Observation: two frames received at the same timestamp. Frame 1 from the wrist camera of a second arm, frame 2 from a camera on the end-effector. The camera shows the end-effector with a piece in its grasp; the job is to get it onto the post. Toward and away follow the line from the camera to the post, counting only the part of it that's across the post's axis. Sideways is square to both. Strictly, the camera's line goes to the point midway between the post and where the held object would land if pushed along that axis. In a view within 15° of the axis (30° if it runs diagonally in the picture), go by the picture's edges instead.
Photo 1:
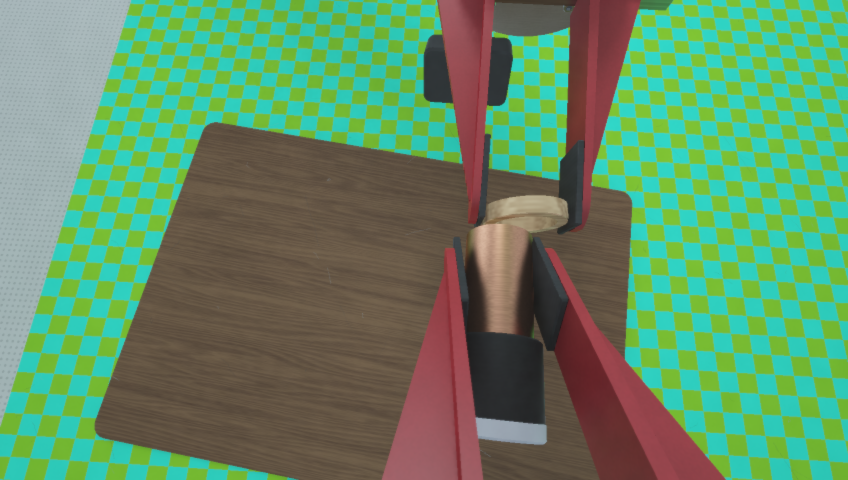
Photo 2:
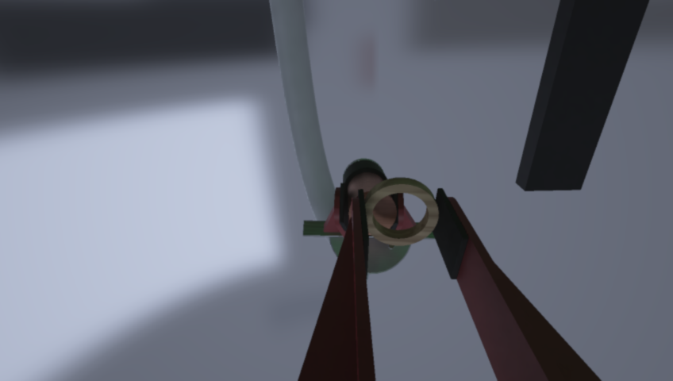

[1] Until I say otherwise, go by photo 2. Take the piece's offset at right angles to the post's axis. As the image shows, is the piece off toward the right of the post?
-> Yes
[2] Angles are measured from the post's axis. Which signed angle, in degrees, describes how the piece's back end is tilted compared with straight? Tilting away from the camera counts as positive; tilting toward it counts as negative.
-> +9°
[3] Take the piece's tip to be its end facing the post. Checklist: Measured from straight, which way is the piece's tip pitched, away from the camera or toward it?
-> The tip is pitched 9° toward the camera.
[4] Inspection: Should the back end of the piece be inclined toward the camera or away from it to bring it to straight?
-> The back end should be inclined 9° toward the camera.
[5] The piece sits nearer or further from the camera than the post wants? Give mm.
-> Nearer, 1.7 mm.
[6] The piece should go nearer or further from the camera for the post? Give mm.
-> Further, 1.7 mm.
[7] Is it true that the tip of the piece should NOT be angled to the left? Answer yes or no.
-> no
